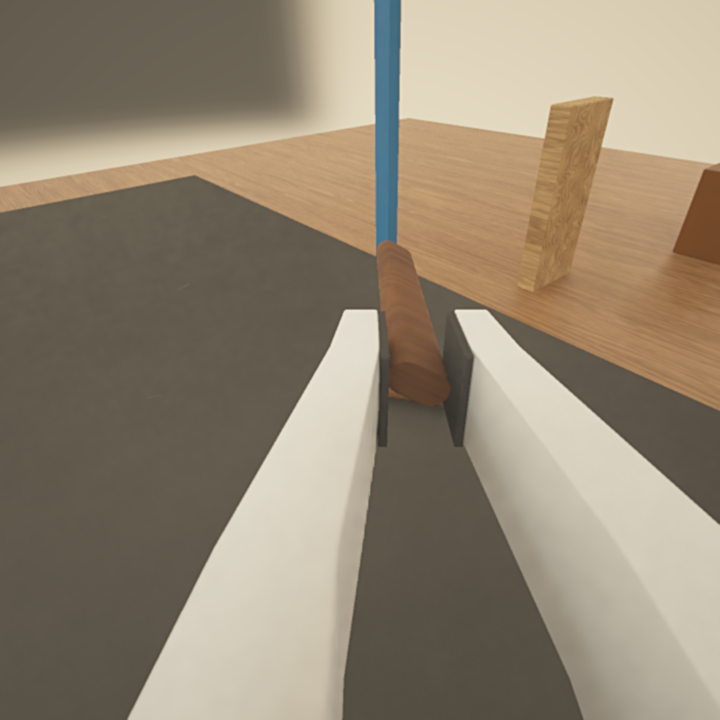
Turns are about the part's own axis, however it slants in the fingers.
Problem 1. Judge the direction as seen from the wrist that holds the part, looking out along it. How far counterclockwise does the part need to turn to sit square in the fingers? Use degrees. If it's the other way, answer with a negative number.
+28
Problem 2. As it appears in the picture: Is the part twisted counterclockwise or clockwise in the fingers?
Clockwise
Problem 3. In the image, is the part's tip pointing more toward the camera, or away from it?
Away
